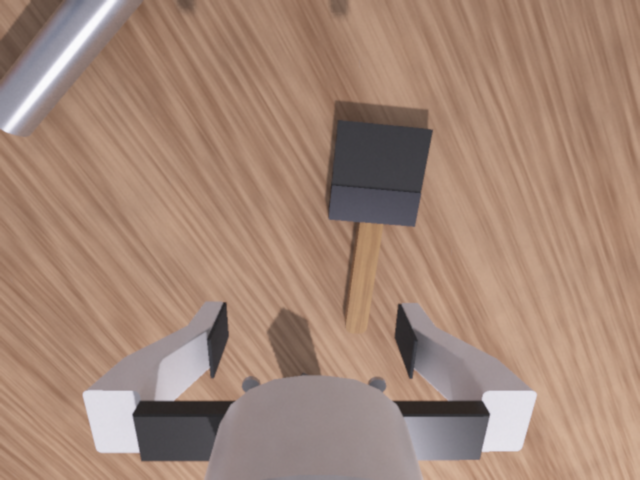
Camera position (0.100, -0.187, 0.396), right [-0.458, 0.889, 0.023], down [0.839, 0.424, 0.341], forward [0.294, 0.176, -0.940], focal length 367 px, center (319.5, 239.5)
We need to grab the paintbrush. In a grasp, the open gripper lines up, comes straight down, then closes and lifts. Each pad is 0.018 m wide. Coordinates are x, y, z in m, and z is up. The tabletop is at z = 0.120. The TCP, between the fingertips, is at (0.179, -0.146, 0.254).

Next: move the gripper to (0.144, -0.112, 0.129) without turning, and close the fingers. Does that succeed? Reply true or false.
true

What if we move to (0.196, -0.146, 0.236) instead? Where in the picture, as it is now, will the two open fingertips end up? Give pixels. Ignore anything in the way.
(222, 325) and (371, 326)

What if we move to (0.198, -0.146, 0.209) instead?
(232, 301) and (362, 302)

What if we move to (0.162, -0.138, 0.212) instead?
(270, 257) and (407, 259)

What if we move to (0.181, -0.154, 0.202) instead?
(233, 266) and (363, 267)

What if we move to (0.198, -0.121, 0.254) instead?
(260, 370) and (418, 371)

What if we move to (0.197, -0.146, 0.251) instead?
(213, 345) and (373, 346)

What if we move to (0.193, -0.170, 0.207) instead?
(195, 276) and (328, 277)

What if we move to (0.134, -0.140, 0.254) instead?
(282, 238) and (462, 241)
